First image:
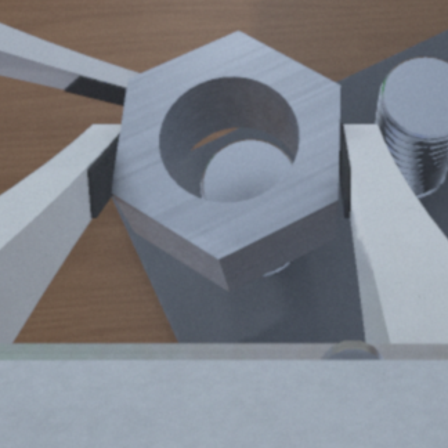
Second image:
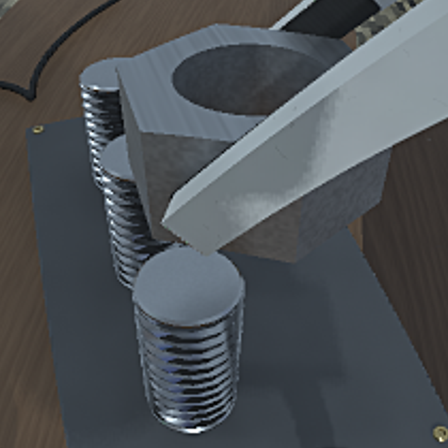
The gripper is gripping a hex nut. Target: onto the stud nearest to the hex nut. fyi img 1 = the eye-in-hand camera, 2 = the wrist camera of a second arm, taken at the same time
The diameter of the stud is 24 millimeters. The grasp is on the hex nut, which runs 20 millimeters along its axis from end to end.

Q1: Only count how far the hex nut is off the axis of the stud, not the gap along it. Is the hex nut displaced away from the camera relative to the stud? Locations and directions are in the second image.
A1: No
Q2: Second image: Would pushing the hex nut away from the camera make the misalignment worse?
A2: No
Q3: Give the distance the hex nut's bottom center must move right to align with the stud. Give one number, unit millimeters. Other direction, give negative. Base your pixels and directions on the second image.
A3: -11.4
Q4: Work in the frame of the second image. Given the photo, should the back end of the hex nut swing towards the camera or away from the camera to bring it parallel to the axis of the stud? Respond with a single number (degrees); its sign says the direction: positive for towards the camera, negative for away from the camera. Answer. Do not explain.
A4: 0
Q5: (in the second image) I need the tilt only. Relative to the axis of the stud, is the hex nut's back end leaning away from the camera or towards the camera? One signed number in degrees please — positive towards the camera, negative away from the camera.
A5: 0
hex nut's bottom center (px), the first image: (238, 182)
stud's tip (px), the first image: (249, 182)
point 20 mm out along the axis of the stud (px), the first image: (243, 147)
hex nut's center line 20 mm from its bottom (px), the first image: (229, 138)
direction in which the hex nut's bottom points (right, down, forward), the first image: [0.00, 0.43, 0.90]
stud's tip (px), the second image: (188, 281)
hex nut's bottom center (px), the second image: (251, 178)
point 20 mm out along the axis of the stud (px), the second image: (185, 208)
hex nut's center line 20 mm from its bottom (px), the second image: (253, 78)
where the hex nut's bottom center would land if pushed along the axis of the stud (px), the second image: (242, 290)
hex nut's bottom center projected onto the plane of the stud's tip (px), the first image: (248, 228)
